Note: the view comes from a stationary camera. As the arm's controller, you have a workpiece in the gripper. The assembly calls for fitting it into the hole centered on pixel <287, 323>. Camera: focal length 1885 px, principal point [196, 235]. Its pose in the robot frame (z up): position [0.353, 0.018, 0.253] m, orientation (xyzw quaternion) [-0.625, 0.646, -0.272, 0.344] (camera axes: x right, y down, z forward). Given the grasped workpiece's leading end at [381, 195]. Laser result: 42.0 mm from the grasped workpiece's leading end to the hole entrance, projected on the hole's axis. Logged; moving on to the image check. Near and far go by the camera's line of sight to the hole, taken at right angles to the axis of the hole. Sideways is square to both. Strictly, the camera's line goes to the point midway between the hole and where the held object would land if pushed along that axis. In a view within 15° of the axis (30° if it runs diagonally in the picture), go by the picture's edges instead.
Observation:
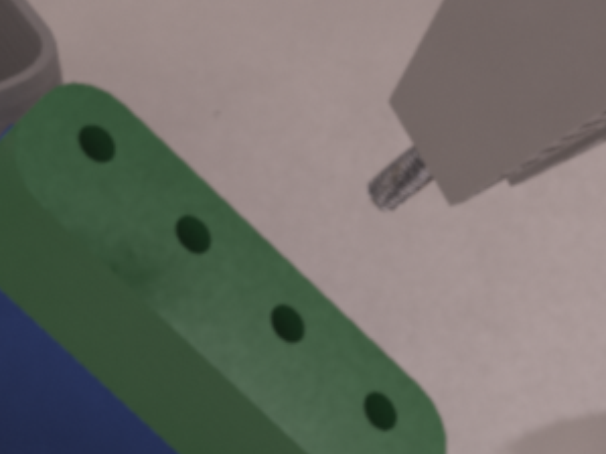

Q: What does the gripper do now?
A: Shift the workpiece 8.1 mm toward the bottom of the picture and 9.7 mm away from the viewer. Then guide it straight in.
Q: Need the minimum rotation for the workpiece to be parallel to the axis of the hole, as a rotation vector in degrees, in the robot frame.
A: [1, -1, 0]
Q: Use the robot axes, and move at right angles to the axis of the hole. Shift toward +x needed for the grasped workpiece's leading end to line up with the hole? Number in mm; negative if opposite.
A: 3.3
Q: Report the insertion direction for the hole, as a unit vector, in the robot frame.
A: [0.29, 0.63, -0.72]
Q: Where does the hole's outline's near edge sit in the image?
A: [275, 332]
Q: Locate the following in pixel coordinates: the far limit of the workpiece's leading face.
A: [391, 188]
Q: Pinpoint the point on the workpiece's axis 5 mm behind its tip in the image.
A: [401, 179]
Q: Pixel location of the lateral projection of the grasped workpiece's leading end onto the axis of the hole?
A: [446, 215]
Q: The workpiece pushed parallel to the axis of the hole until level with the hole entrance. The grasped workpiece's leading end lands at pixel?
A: [225, 307]
